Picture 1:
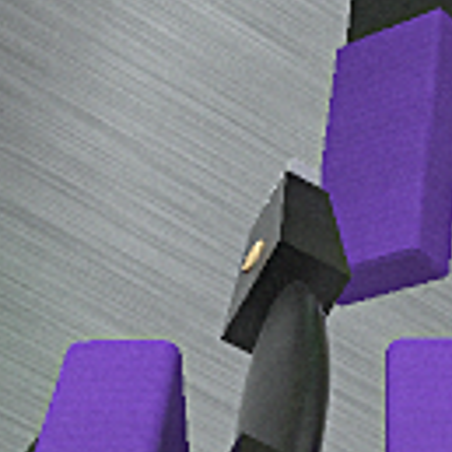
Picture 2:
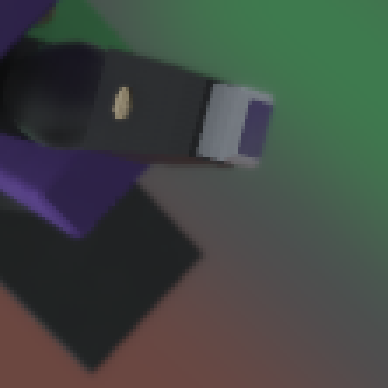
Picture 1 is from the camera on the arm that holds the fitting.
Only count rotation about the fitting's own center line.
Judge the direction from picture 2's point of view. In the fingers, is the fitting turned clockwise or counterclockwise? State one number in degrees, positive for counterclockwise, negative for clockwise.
+31
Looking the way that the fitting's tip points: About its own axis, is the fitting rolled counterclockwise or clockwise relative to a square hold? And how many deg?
31 deg clockwise
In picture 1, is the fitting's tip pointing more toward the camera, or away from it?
away
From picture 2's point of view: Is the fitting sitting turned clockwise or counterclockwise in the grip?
counterclockwise
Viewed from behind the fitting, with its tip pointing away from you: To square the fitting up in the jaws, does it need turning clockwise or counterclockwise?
counterclockwise
